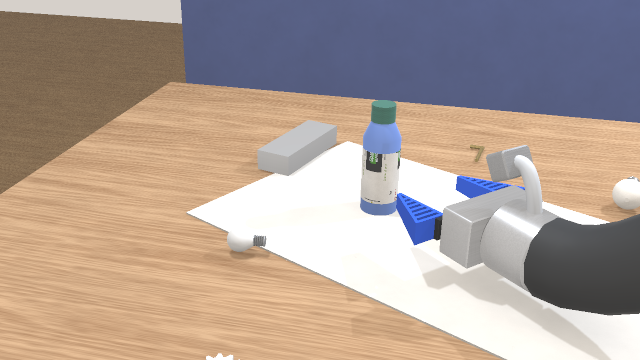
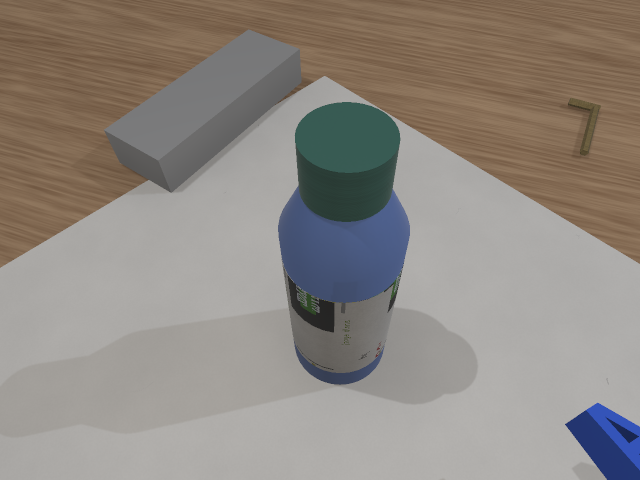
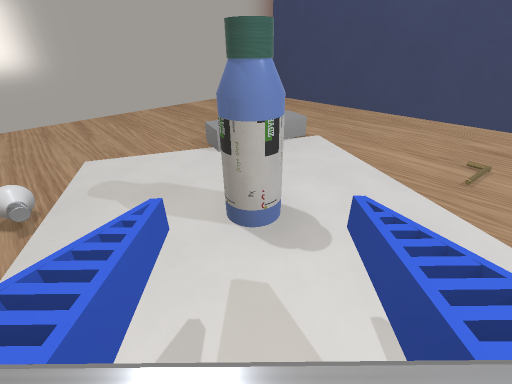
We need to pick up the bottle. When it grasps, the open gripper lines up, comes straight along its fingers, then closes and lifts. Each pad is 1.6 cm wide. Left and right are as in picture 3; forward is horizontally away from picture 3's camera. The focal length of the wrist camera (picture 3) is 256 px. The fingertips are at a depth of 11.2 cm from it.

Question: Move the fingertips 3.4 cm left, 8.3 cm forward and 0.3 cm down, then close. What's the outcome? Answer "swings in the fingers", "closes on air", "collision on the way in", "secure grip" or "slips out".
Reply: collision on the way in

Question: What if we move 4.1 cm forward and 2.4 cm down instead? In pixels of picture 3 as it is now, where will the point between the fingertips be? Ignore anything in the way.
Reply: [257, 208]

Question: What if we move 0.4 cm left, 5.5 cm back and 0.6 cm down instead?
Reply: [242, 353]

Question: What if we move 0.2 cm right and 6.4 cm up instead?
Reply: [260, 42]

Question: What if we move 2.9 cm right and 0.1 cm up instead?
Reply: [323, 209]

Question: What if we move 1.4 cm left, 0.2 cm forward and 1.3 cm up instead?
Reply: [224, 185]

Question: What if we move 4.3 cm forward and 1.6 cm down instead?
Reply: [257, 194]

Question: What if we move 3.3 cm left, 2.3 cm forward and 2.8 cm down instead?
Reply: [199, 230]
